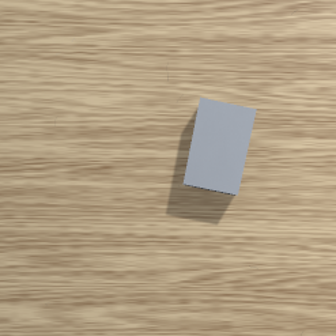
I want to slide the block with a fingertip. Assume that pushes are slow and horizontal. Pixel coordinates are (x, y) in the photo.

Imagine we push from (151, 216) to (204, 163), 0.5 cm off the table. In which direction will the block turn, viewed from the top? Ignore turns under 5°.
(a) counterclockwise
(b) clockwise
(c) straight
c
